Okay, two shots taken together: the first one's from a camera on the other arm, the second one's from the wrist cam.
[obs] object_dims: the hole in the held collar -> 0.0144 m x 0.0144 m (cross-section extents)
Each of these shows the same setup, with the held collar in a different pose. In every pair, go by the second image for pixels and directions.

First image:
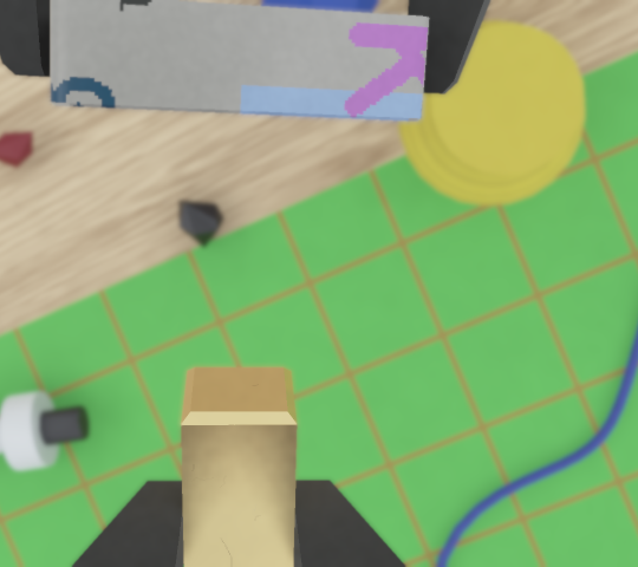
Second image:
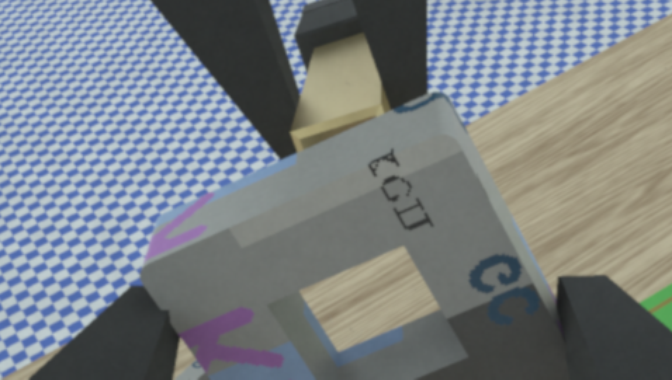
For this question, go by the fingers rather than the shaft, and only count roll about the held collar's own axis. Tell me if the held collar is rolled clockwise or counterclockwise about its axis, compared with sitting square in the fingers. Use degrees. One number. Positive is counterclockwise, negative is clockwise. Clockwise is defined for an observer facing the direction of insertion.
26
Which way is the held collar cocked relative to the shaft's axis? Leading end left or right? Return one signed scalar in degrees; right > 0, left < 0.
-2
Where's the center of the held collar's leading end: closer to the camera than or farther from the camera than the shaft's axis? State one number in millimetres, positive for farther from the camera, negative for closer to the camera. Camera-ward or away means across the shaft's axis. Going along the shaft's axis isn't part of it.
2
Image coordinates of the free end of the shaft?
[350, 163]

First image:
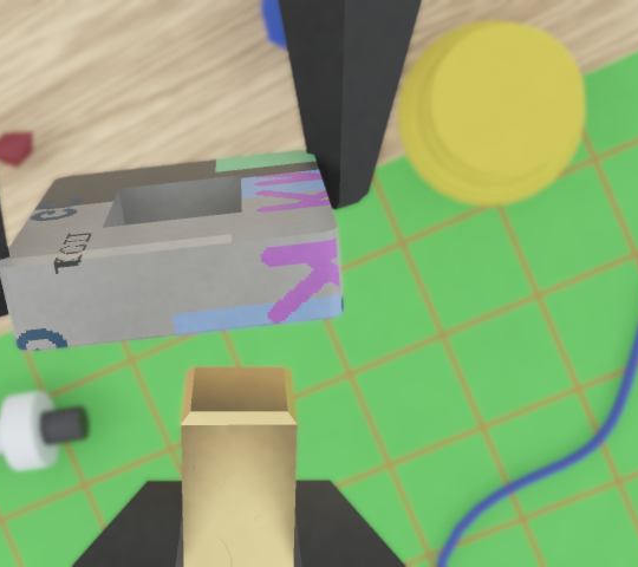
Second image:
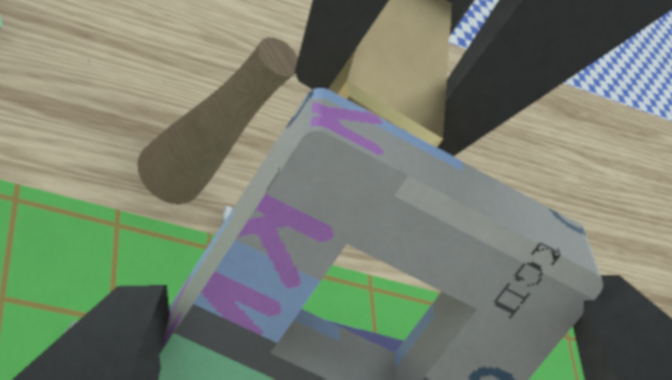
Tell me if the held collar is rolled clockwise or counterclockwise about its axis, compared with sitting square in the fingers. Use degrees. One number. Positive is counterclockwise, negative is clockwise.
-32
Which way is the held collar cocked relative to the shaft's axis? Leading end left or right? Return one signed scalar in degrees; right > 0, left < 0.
-6
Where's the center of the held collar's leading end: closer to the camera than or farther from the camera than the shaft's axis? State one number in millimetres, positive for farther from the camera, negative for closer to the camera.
8
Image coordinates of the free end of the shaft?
[364, 156]

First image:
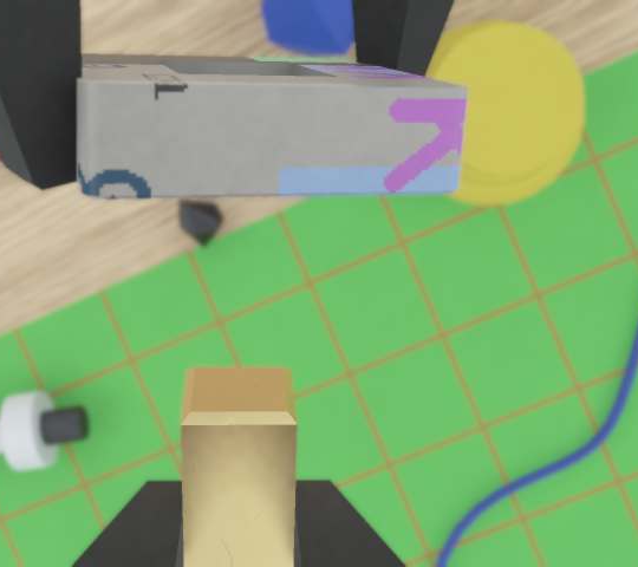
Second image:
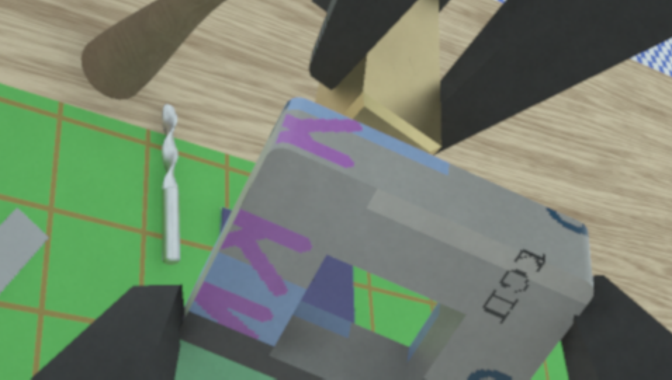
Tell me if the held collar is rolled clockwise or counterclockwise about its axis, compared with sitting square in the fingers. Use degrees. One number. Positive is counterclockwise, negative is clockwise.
-25
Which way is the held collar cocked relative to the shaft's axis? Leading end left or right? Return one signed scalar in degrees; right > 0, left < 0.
4
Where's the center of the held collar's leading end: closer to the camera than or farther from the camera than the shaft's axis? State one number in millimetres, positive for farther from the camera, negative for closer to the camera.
-2
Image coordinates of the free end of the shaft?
[371, 156]

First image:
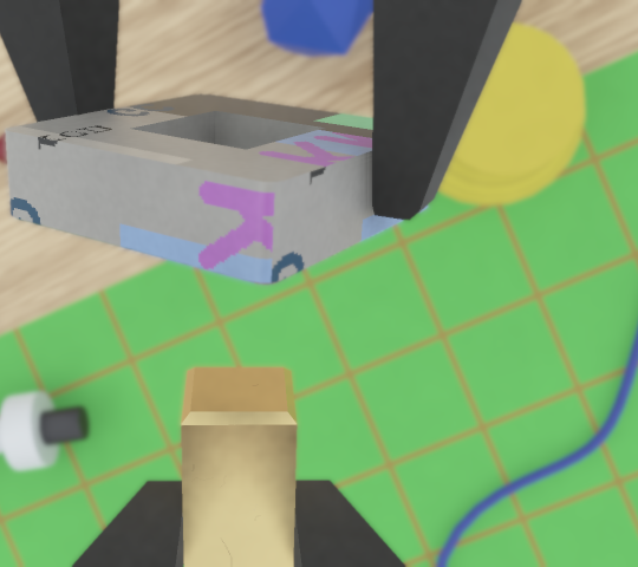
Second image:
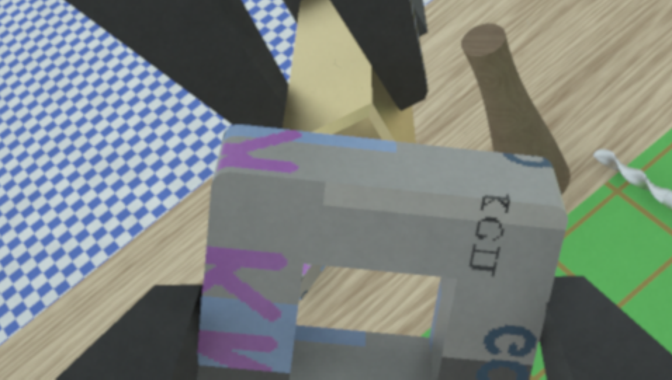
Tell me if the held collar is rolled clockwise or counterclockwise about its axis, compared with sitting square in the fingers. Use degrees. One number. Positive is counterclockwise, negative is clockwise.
-8
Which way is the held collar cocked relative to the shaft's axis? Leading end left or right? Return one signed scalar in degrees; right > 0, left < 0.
0
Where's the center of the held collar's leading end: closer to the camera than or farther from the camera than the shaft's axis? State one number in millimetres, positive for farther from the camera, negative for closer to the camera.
1
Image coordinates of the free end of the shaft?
[350, 169]

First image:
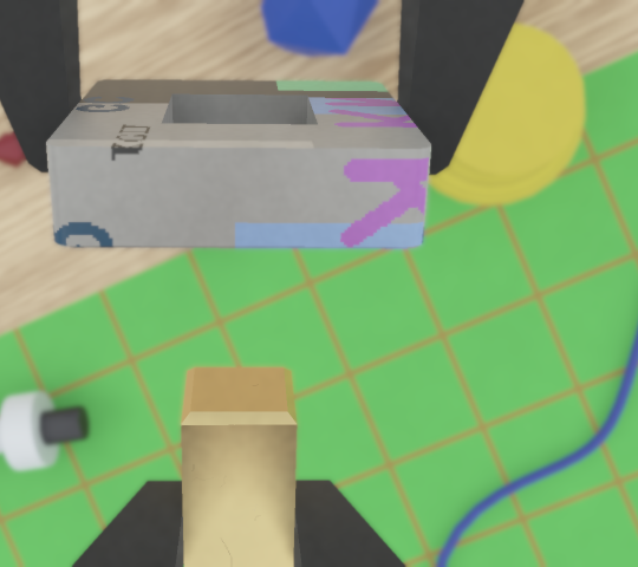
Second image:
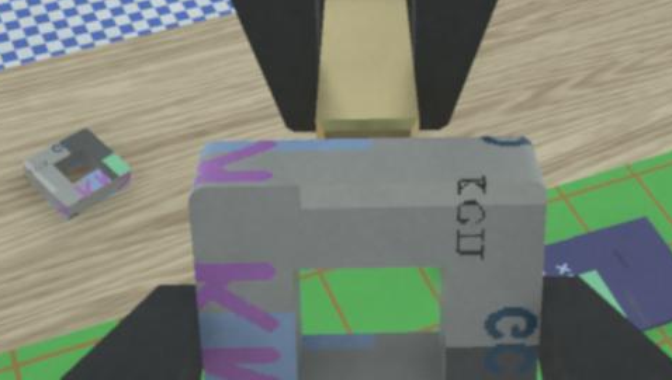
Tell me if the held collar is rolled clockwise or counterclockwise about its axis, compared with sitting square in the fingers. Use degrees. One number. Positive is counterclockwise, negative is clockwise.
0
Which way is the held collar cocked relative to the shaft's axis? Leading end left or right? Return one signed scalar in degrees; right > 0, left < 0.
0
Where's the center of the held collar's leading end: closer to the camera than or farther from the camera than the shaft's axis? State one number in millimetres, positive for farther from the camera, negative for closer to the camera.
0
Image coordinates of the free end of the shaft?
[368, 167]

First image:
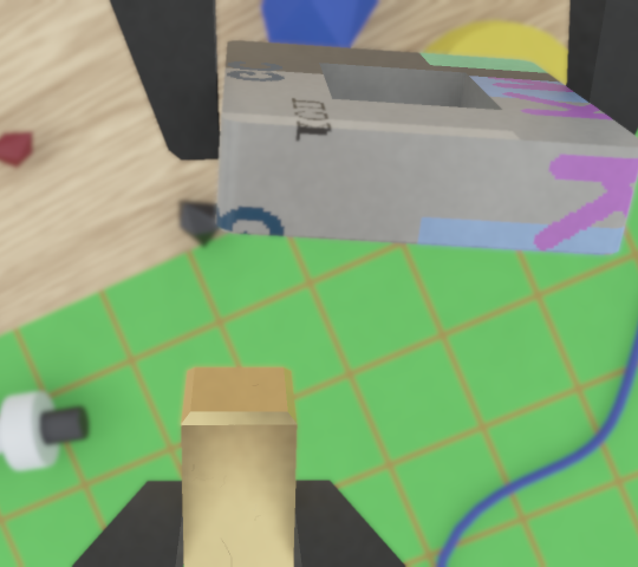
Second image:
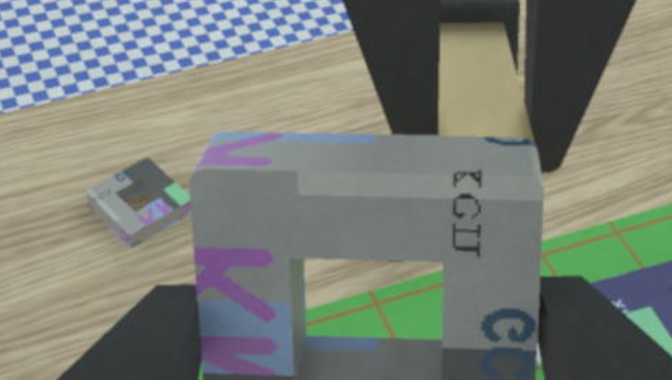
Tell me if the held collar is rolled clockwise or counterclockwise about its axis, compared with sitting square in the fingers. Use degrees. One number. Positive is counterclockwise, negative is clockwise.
0
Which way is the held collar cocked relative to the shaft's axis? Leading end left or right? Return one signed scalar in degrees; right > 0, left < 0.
3
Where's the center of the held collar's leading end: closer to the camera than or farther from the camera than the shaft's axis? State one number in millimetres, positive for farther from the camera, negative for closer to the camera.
-8
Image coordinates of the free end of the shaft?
[490, 209]
